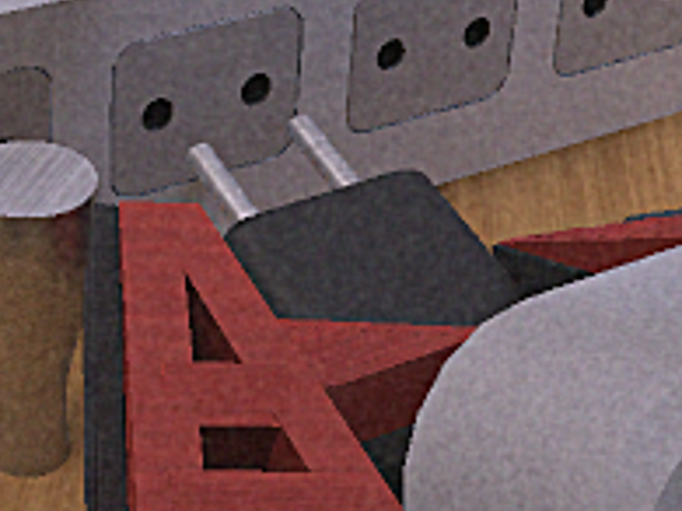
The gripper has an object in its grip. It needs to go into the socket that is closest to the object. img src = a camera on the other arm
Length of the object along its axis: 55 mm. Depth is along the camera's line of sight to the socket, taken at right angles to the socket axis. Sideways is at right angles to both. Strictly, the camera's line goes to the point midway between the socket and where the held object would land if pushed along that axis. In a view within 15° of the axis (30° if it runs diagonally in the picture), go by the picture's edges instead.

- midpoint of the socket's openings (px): [207, 102]
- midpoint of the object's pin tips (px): [247, 136]
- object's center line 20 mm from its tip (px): [317, 229]
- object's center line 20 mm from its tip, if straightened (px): [321, 198]
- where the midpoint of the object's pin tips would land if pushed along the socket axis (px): [205, 101]
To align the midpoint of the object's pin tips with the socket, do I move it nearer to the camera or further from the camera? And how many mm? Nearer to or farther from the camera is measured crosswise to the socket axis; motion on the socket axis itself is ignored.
0 mm
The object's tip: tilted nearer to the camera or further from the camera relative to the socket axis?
nearer
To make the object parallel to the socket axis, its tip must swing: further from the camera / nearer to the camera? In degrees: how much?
further, 13.5°
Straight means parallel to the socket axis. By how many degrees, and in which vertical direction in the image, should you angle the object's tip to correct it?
11.3° down
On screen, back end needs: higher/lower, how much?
Higher, 11.3°
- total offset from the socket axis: 0 mm
